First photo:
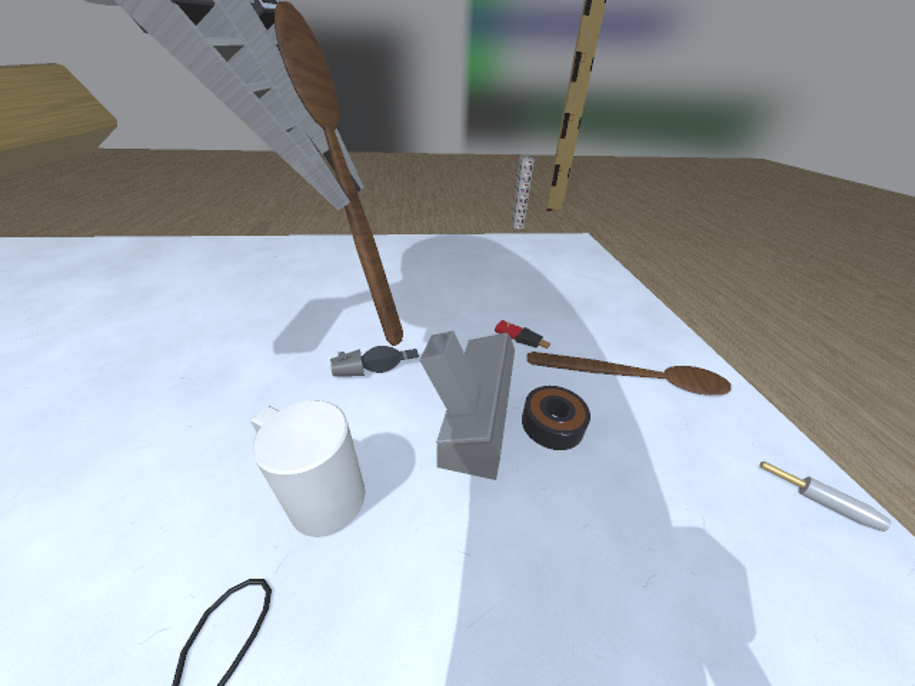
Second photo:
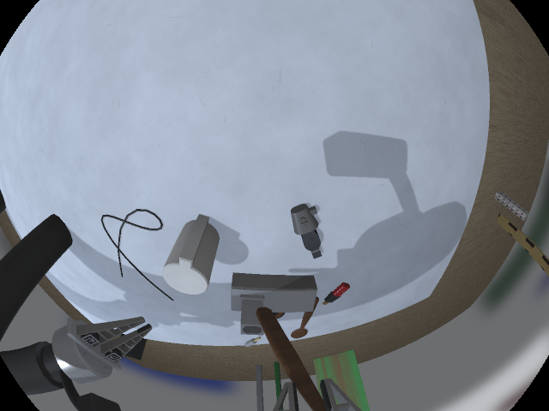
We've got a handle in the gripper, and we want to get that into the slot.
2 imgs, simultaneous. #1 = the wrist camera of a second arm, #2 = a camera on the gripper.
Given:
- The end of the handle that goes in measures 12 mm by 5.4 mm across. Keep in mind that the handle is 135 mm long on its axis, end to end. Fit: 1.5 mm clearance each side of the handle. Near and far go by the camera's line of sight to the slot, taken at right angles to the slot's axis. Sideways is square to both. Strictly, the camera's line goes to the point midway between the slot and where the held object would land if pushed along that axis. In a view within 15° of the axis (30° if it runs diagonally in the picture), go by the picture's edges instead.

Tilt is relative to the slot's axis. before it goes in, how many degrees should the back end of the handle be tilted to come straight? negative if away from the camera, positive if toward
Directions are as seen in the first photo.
+10.5°
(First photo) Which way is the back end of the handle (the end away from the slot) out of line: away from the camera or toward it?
Away from the camera
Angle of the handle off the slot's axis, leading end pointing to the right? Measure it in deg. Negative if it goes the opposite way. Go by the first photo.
-11.3
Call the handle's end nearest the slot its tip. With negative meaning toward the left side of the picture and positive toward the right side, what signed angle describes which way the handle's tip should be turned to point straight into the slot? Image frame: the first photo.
+11.3°
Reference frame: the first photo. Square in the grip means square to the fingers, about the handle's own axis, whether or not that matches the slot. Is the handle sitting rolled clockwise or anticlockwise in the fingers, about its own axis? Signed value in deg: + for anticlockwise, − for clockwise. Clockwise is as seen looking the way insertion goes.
-6.9
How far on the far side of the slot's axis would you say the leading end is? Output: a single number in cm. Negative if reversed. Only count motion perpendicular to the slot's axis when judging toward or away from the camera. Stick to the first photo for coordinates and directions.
1.79
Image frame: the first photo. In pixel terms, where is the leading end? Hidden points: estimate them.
[397, 343]
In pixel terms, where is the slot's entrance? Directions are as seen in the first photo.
[436, 344]
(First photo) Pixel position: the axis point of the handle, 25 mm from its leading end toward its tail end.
[381, 293]
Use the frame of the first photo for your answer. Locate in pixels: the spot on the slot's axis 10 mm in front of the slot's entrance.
[427, 326]
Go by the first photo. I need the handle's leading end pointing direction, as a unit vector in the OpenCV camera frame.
[0.24, 0.92, 0.31]
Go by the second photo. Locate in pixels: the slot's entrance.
[252, 330]
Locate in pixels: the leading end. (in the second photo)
[262, 308]
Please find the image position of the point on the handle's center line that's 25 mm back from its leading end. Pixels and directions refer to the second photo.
[274, 332]
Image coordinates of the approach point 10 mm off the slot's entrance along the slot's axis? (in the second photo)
[252, 338]
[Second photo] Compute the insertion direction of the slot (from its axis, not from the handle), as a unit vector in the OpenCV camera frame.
[-0.10, -0.10, 0.99]
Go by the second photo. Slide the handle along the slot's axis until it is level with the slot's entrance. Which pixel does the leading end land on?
[262, 308]
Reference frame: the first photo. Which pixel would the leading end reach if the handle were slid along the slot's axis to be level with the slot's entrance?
[398, 344]
